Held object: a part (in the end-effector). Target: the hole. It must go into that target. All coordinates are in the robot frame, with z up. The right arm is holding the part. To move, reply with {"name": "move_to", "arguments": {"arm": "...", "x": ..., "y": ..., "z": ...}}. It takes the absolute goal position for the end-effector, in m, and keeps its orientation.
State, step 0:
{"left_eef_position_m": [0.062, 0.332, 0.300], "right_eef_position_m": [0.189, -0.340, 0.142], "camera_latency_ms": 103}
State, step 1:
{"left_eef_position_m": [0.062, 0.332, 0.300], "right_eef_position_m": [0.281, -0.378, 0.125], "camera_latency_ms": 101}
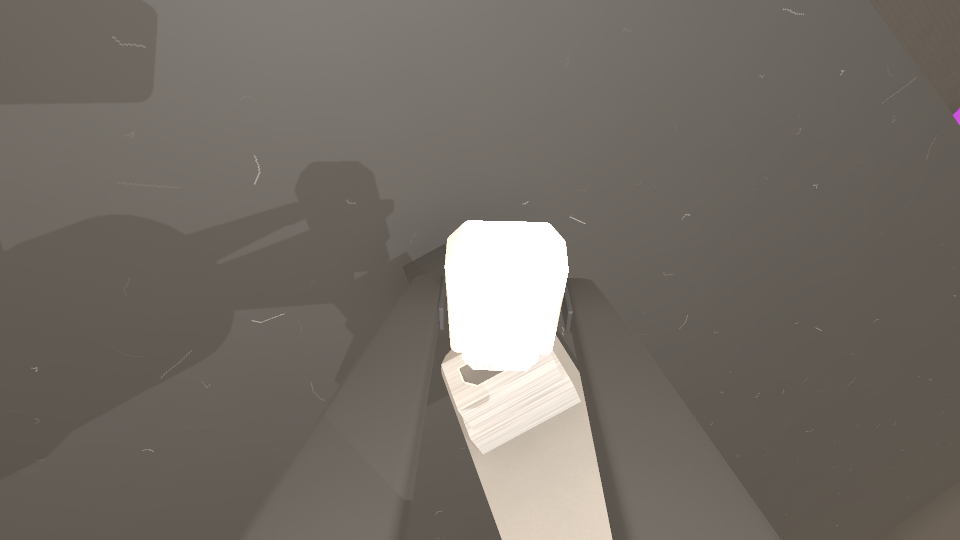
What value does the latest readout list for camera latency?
101 ms

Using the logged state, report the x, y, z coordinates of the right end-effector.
[0.281, -0.378, 0.125]

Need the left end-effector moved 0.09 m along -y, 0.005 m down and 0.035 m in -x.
{"name": "move_to", "arguments": {"arm": "left", "x": 0.027, "y": 0.242, "z": 0.295}}
